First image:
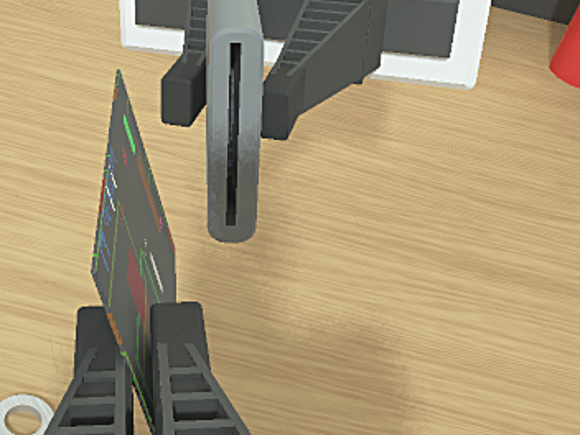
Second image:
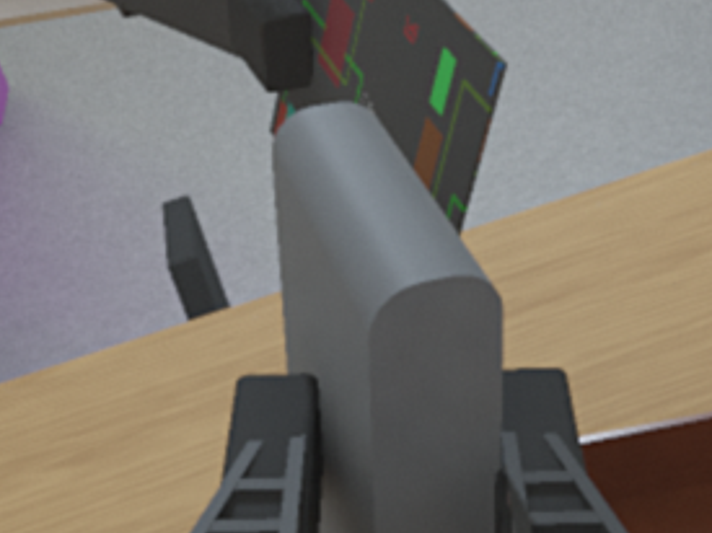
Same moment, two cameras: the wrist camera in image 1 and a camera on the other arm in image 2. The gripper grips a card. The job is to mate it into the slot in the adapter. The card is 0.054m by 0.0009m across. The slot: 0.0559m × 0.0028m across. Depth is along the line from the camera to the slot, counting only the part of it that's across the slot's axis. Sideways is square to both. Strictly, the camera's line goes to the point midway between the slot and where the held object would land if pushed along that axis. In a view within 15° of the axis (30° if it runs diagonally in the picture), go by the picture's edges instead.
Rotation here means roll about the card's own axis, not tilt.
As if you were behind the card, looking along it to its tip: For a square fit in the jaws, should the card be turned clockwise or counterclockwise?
Clockwise
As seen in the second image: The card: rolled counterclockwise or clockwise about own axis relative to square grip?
Clockwise
